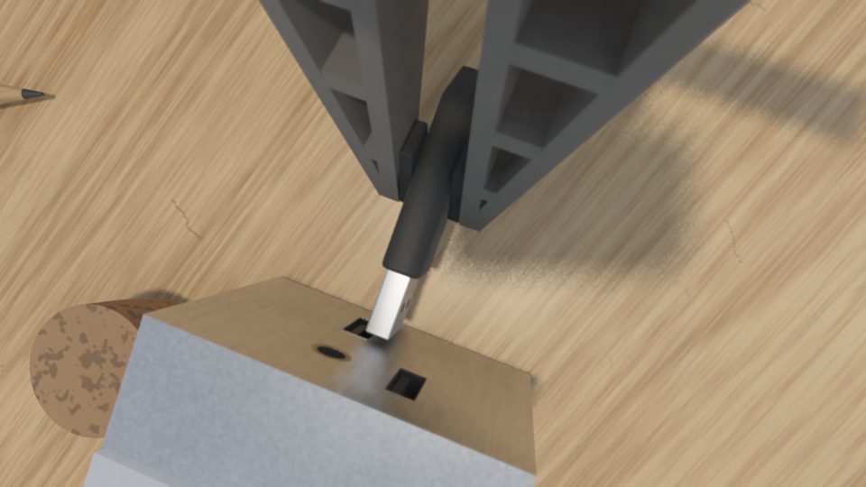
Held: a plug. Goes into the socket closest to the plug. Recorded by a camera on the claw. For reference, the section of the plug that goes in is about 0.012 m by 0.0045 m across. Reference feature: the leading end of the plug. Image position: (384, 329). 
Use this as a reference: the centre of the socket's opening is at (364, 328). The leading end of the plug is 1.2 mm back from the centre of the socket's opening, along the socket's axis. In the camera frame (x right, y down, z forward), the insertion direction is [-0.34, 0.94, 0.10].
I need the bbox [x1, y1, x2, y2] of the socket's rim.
[342, 317, 383, 340]
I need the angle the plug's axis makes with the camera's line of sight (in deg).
75.4
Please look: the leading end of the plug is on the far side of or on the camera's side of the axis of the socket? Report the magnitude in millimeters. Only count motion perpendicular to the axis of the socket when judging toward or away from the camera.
0.8 mm to the camera's side
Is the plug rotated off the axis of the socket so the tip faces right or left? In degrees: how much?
0.0 degrees
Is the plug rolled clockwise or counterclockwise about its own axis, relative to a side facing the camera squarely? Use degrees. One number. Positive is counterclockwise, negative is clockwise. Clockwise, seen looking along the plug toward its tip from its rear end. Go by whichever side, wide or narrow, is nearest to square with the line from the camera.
-8.1
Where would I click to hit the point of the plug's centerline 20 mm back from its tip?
(420, 228)
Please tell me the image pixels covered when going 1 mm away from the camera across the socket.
1.4
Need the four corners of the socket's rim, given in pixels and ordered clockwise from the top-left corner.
(342, 329), (360, 317), (383, 326), (368, 340)
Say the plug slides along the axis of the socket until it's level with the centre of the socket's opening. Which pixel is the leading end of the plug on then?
(381, 335)
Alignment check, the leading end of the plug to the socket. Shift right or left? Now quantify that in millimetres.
3.6 mm left
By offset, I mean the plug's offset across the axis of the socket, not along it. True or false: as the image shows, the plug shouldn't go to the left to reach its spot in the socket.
False
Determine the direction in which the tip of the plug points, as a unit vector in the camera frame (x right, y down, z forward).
[-0.34, 0.94, 0.10]
